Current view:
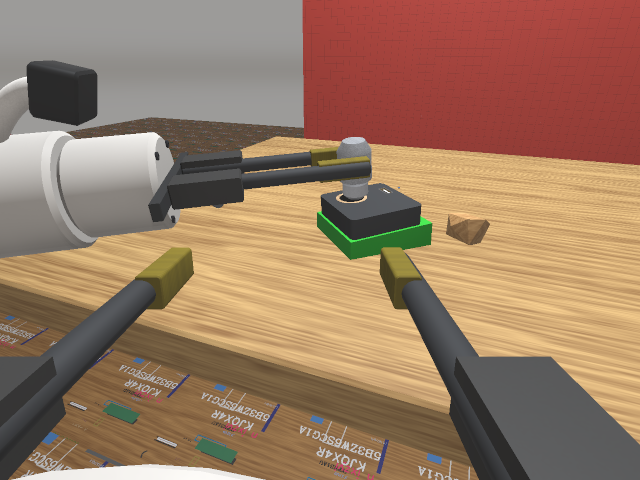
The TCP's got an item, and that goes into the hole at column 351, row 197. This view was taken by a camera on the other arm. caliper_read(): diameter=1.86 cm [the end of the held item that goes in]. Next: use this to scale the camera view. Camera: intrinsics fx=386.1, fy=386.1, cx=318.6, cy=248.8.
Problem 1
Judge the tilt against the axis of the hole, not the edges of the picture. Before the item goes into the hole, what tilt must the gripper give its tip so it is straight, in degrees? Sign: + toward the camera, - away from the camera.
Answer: +5°
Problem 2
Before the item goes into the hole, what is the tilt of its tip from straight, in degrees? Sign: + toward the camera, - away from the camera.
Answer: -5°
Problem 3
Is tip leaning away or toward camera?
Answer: away
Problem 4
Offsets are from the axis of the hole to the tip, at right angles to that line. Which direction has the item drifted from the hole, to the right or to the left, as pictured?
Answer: It has drifted to the right.
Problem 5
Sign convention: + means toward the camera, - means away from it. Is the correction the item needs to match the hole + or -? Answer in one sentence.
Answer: The correction is -.
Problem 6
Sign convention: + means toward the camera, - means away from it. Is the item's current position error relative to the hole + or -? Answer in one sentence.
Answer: The error is +.
